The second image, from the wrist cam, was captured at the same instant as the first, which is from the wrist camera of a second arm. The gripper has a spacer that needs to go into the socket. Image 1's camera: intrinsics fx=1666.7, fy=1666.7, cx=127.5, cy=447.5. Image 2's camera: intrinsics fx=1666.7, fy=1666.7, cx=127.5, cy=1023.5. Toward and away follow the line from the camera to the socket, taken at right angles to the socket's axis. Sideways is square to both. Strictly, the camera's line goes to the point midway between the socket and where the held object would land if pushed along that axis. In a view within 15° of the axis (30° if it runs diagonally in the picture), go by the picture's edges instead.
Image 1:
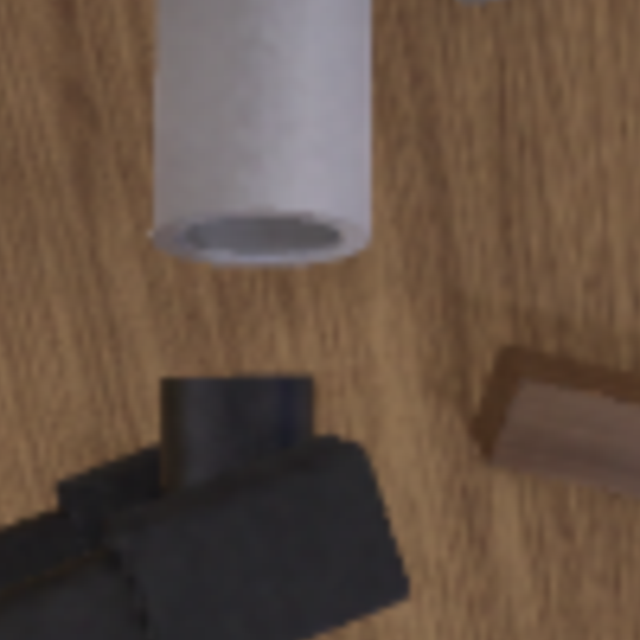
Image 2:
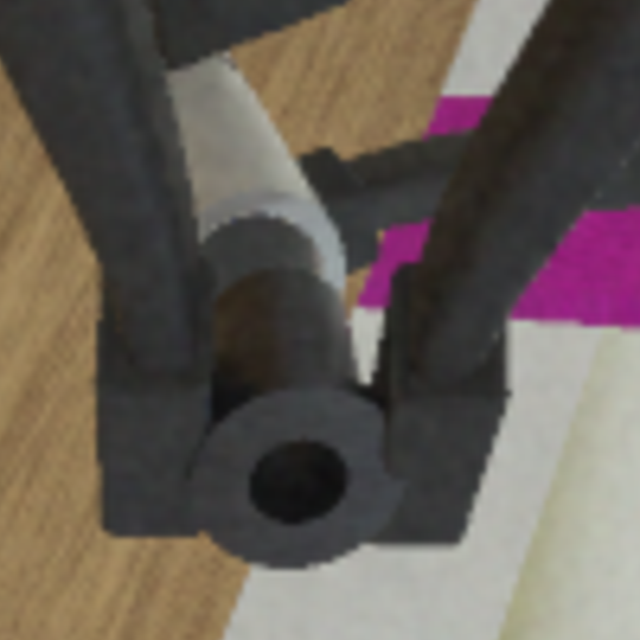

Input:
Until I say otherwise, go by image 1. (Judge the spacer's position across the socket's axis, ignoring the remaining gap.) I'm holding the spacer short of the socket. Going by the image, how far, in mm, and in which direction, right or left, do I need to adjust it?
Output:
1.6 mm, right
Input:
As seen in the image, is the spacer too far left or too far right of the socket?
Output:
Too far left
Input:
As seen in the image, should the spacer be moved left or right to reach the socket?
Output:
Right
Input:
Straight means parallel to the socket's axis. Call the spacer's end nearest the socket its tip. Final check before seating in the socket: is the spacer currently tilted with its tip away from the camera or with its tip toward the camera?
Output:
It is tilted with its tip 10° toward the camera.
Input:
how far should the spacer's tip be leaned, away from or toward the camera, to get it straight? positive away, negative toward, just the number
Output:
+10°
